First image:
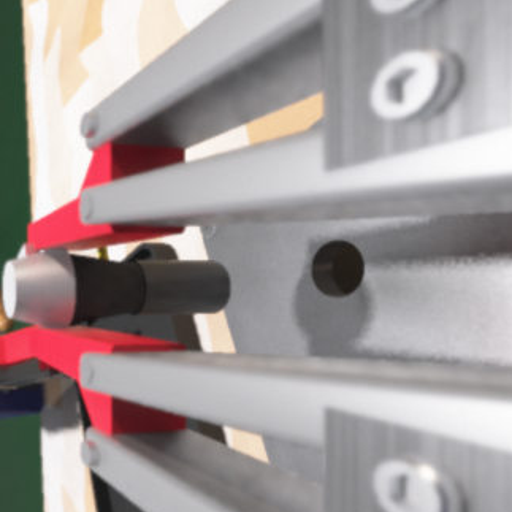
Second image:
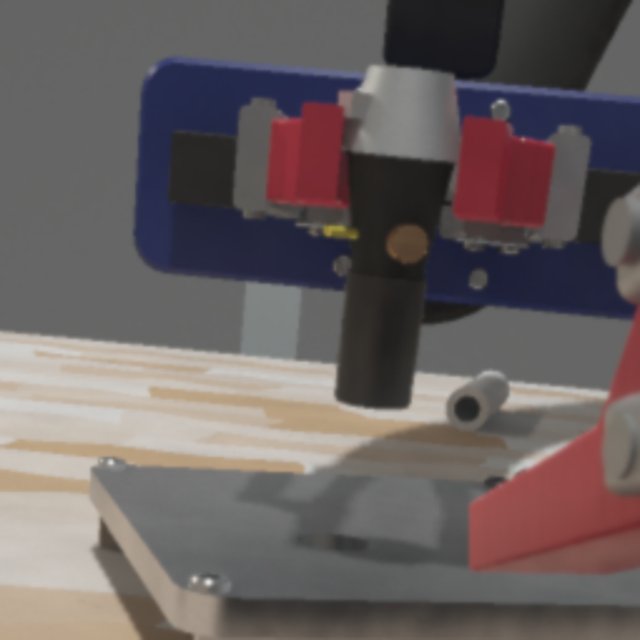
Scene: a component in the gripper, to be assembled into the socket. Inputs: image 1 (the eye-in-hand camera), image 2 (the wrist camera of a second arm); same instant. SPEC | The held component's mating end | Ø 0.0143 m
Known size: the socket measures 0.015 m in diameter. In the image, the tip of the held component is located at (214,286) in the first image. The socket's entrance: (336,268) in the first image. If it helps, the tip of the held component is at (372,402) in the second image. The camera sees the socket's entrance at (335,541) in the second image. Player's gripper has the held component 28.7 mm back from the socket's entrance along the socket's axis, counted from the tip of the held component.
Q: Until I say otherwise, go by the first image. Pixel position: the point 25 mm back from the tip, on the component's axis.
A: (125,288)
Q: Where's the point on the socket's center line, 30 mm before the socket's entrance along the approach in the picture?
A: (236,268)
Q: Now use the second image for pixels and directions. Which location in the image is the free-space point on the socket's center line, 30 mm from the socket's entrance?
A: (352,388)
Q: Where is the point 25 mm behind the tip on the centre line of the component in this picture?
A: (388,261)
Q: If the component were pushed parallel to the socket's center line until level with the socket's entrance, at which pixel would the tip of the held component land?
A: (354,554)
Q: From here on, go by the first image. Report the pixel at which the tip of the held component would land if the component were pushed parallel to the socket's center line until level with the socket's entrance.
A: (304,286)
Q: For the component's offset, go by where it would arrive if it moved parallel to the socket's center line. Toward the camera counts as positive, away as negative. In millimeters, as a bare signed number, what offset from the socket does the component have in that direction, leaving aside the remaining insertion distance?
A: -9
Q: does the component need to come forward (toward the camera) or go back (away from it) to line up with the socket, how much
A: forward, 9 mm
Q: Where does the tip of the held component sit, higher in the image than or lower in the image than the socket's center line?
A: lower
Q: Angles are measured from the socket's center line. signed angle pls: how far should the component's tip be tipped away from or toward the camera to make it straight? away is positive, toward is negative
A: +4°
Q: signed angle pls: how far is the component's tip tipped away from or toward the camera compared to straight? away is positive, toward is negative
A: -4°
